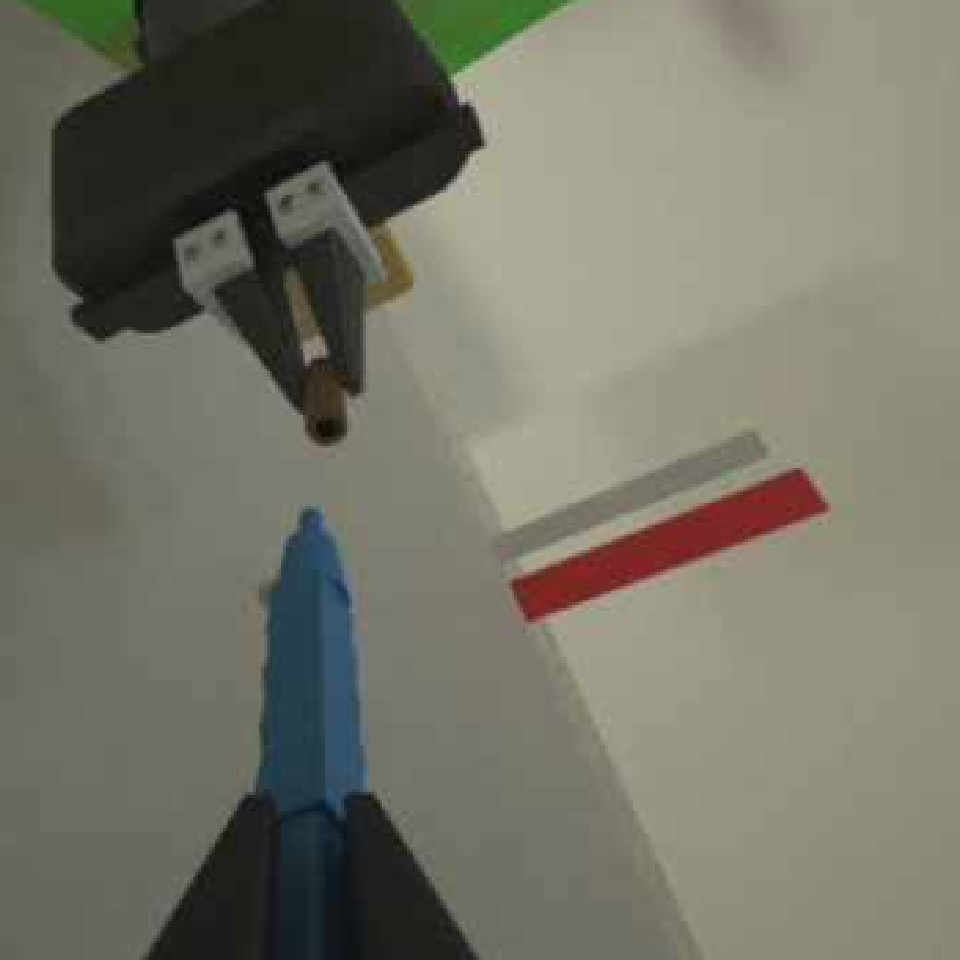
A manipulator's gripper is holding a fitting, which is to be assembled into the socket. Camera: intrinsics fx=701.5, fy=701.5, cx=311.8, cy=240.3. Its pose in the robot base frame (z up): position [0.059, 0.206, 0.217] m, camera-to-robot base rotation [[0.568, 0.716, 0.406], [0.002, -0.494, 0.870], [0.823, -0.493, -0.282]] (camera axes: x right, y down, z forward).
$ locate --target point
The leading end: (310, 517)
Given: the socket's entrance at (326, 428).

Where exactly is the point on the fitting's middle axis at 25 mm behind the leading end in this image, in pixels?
(311, 646)
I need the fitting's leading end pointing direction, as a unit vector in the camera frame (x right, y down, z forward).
[-0.01, -0.30, 0.95]
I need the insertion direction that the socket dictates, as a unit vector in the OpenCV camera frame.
[-0.01, -0.30, 0.95]
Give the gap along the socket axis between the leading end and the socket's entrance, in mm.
26
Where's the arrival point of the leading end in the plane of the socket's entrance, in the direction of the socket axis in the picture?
(309, 428)
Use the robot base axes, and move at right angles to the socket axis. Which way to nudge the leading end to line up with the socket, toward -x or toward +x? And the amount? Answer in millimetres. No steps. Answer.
2 mm +x
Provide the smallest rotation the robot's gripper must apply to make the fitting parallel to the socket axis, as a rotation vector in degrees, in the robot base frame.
[0, 0, 0]
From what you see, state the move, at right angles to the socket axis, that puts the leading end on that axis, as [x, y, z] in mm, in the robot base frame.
[2.0, 0.0, 2.7]
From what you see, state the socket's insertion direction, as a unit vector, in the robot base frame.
[0.17, 0.98, -0.13]
